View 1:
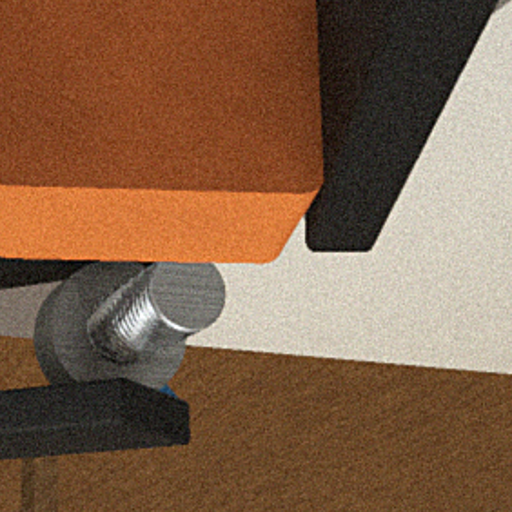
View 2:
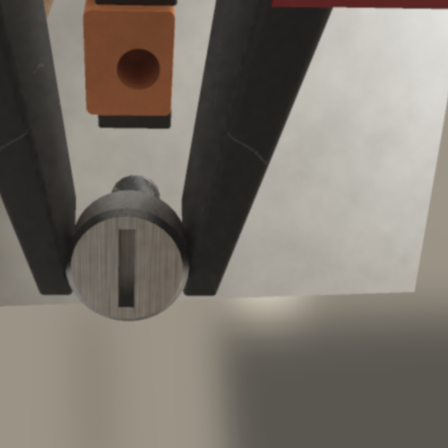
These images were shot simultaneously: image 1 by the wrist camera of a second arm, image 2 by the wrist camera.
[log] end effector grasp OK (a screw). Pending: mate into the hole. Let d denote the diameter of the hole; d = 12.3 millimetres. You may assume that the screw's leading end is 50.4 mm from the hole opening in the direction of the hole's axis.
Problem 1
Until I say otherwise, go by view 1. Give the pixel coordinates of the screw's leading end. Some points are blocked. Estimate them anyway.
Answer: (188, 290)
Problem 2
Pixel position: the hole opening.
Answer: (147, 173)
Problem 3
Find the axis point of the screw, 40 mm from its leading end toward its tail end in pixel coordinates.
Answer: (100, 340)
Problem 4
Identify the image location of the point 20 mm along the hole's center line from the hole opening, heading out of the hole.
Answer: (133, 229)
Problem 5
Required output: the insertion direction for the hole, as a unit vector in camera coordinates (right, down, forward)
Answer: [0.08, -0.34, -0.94]
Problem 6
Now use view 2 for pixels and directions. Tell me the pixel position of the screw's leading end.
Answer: (135, 198)
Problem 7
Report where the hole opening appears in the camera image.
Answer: (138, 69)
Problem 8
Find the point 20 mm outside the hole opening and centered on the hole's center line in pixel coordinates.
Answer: (138, 101)
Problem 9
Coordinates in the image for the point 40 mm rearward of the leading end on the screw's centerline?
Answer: (127, 266)
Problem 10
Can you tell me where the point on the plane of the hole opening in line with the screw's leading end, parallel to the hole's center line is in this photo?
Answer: (135, 102)
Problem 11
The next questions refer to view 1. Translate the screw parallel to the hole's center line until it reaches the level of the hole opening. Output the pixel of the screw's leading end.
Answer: (240, 169)
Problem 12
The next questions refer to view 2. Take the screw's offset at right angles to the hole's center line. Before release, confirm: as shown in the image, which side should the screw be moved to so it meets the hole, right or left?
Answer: Right
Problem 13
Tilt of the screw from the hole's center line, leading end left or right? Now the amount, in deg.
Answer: Right, 2 deg
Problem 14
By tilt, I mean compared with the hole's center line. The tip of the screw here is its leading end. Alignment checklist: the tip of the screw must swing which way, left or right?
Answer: left
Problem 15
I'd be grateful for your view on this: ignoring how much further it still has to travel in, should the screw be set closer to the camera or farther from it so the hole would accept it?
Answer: closer
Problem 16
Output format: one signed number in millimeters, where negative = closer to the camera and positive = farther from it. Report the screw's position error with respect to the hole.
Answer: 10
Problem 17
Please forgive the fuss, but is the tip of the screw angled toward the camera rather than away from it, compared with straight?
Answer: No
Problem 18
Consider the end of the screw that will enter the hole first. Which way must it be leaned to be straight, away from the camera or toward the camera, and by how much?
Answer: Toward the camera, 15°
